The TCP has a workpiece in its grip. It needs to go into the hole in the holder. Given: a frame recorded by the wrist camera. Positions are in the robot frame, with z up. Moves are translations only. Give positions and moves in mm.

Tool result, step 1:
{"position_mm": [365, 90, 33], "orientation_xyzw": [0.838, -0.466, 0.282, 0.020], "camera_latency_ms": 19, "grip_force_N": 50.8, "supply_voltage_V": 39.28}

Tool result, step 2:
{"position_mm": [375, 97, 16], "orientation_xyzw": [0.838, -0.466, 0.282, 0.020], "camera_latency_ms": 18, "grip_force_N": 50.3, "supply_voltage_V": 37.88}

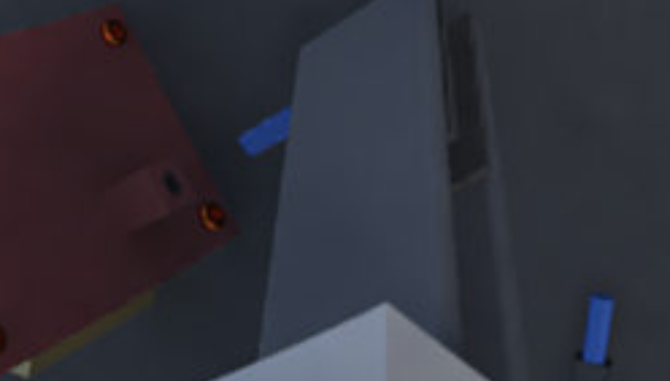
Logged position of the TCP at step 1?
[365, 90, 33]
